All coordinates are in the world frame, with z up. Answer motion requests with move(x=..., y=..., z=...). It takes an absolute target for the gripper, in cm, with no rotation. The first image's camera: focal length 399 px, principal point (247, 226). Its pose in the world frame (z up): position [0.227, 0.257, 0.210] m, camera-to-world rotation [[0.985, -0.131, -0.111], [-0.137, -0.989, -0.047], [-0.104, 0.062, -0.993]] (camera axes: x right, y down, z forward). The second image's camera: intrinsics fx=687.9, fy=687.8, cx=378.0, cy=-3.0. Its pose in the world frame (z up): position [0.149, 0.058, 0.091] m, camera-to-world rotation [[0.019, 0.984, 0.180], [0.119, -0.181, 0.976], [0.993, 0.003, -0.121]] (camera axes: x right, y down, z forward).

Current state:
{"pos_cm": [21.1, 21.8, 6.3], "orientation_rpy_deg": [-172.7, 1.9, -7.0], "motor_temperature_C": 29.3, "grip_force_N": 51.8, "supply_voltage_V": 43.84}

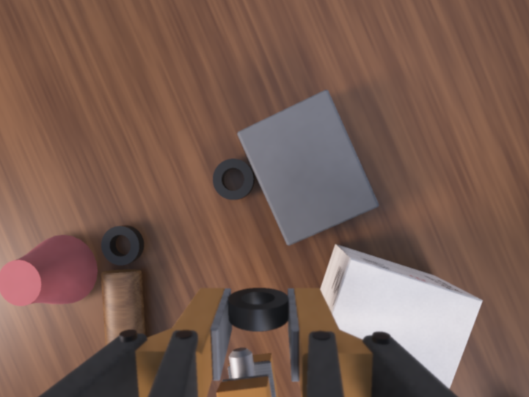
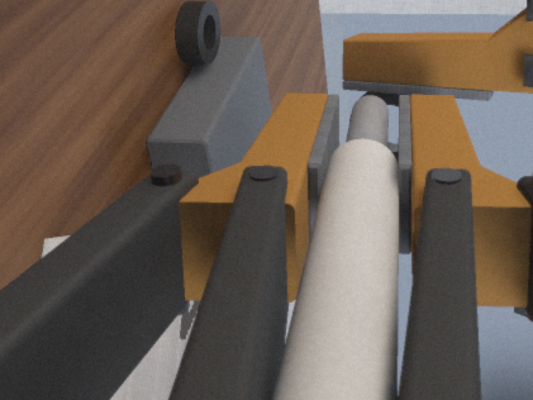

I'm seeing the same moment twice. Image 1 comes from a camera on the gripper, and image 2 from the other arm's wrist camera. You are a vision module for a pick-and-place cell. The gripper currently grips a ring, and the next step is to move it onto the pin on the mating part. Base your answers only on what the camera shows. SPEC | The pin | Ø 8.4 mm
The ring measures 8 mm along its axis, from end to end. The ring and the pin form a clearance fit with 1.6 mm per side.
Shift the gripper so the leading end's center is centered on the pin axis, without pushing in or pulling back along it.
move(x=20.2, y=21.7, z=5.9)
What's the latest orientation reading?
[-172.7, 1.9, -7.0]
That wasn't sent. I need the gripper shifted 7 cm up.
move(x=21.1, y=21.8, z=13.3)
